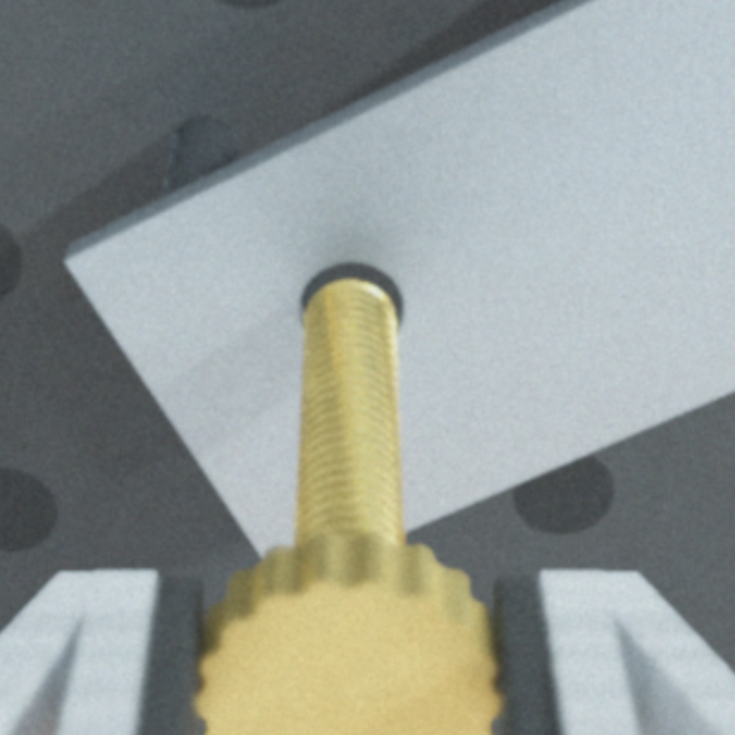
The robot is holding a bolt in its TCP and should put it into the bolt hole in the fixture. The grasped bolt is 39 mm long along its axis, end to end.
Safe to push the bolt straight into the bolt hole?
Yes. It's lined up and straight, so guide it straight in.
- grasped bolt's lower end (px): [349, 319]
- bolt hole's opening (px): [351, 309]
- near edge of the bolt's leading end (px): [349, 278]
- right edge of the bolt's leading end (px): [395, 318]
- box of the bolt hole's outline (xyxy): [298, 262, 404, 356]
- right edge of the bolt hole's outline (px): [404, 309]
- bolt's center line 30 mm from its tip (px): [348, 595]
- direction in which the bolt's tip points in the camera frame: [0.00, -0.53, 0.85]
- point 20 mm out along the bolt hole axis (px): [351, 476]
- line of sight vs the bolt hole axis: 27.6 degrees
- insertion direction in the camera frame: [0.00, -0.53, 0.85]
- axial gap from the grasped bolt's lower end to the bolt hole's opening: 1 mm
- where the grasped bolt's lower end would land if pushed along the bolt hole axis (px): [349, 310]
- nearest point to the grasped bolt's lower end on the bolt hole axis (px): [351, 318]
